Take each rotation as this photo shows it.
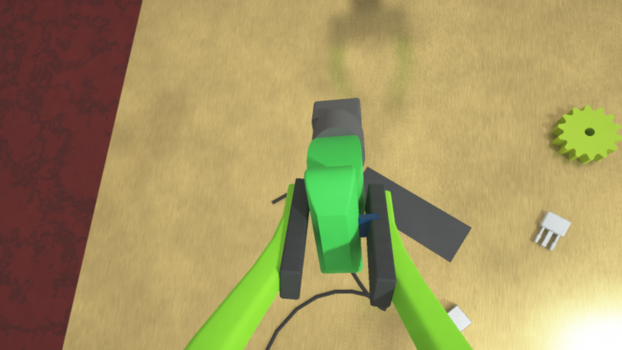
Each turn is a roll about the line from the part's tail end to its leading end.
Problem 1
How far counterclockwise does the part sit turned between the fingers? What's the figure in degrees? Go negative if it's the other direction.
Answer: 10
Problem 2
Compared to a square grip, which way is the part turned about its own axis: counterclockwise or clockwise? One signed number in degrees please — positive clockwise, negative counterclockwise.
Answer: -10
